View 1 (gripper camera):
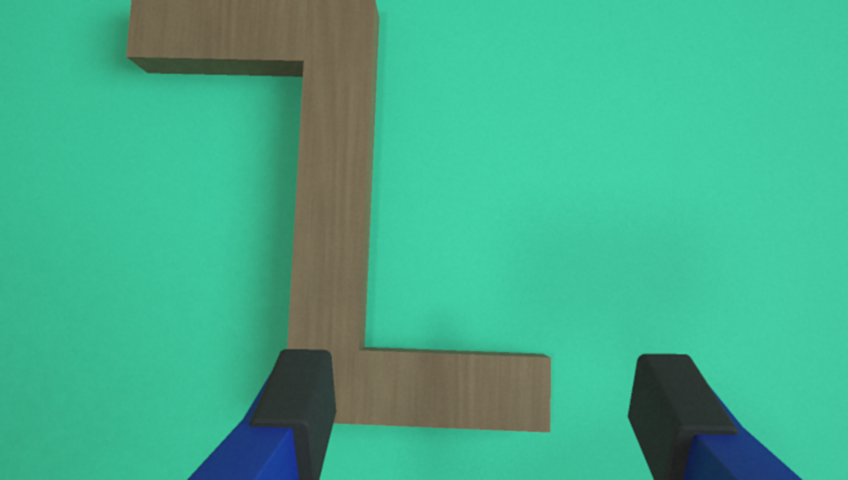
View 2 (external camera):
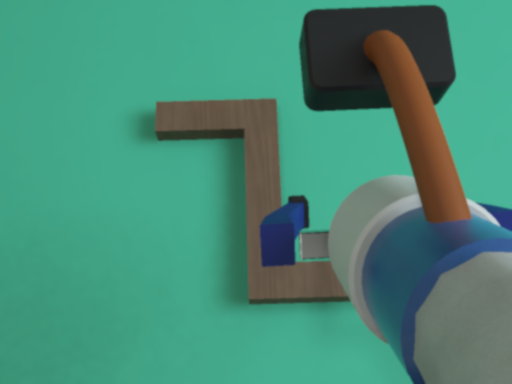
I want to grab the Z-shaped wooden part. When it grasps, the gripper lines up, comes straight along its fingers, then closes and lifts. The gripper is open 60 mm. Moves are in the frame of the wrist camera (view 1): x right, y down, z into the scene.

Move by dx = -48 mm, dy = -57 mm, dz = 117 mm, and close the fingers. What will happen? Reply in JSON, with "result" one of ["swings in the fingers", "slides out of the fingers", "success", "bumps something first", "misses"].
{"result": "success"}
